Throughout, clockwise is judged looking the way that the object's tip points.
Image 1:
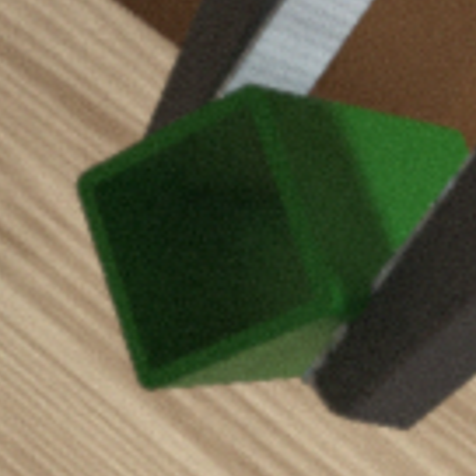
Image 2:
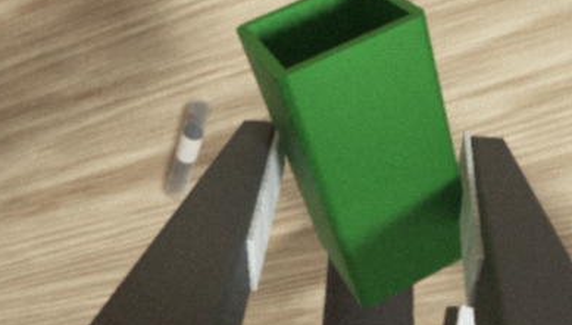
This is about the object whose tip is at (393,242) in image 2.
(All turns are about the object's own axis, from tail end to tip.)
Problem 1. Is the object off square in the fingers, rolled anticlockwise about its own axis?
yes
